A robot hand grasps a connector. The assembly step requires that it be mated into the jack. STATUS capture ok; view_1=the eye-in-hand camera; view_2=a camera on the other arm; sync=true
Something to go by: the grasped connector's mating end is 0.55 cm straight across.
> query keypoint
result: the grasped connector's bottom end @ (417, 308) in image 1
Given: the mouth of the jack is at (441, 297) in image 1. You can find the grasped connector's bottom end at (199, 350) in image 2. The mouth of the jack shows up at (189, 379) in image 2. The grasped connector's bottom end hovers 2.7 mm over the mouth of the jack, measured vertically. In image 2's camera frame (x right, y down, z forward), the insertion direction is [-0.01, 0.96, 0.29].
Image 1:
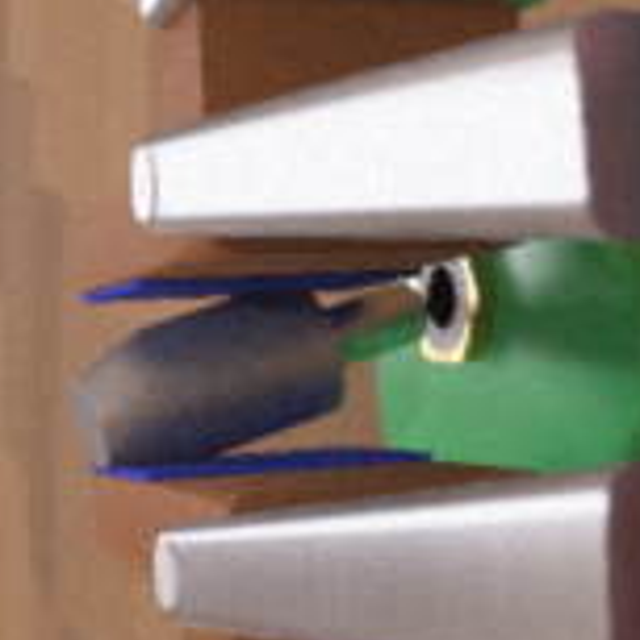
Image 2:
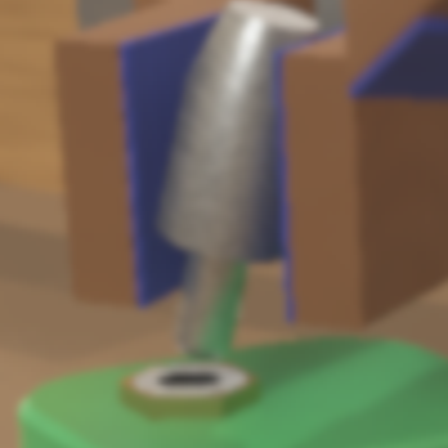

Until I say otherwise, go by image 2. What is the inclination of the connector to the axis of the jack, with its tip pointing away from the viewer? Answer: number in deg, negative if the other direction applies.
7
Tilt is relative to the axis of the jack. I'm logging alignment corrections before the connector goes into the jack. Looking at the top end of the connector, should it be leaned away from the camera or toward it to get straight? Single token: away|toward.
away
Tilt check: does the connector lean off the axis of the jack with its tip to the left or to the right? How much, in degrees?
13 degrees left
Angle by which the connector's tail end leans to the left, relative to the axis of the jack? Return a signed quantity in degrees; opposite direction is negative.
-13
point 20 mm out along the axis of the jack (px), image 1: (231, 306)
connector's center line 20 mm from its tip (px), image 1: (215, 379)
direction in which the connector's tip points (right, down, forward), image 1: [0.88, -0.29, 0.36]
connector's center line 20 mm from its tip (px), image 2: (245, 142)
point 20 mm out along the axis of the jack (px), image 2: (180, 162)
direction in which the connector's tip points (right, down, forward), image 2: [-0.26, 0.90, 0.35]
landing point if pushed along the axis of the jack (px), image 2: (200, 379)
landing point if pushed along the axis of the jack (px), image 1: (445, 307)
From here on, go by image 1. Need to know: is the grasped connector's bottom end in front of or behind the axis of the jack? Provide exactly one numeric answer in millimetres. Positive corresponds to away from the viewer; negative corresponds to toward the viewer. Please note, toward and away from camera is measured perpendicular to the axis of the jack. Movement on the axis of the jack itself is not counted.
-0.5
